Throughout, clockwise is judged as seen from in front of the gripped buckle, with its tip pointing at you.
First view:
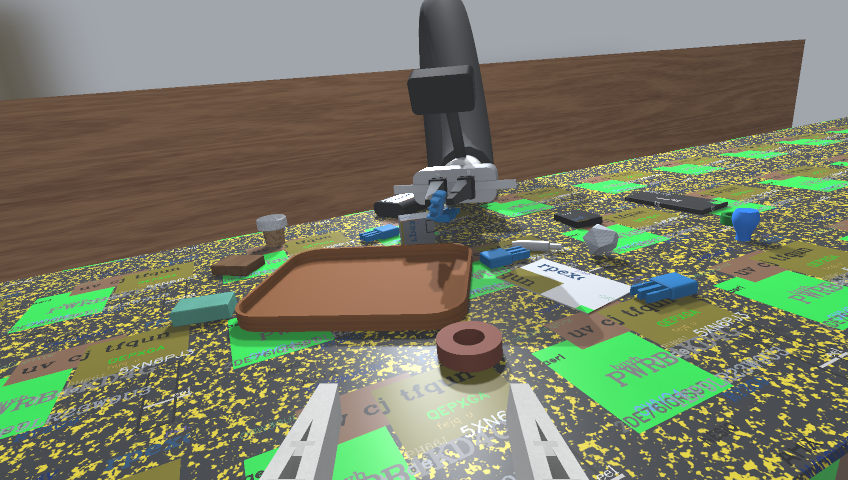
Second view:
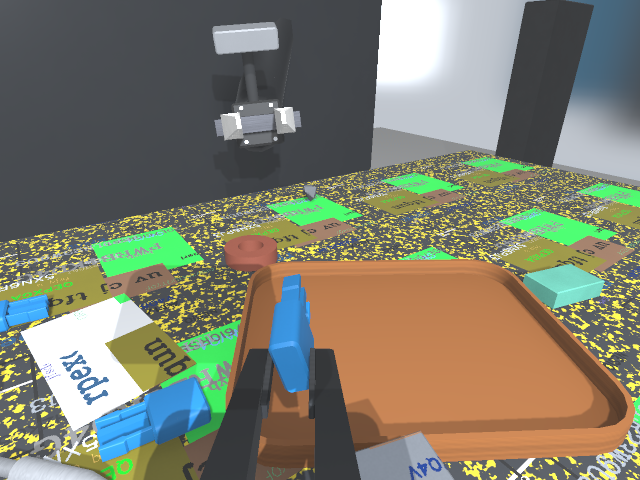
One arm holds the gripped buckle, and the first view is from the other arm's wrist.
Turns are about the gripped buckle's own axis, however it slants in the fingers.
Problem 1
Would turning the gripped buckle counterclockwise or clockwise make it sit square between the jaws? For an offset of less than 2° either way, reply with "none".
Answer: counterclockwise
